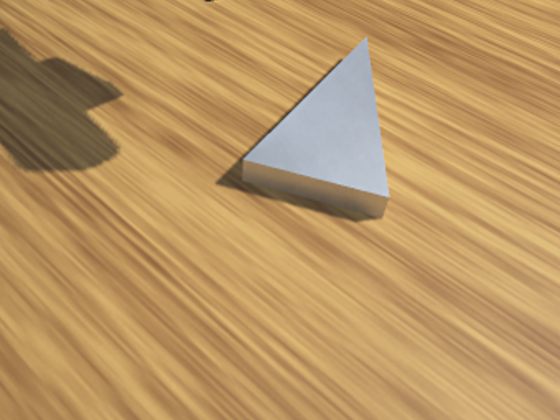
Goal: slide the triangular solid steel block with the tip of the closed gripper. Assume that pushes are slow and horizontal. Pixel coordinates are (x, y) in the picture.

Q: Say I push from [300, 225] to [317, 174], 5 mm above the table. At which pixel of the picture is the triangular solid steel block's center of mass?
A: [332, 134]

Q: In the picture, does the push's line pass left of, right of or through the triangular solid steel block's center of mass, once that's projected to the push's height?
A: Through it

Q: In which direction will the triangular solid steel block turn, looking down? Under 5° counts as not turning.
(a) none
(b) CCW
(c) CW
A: a
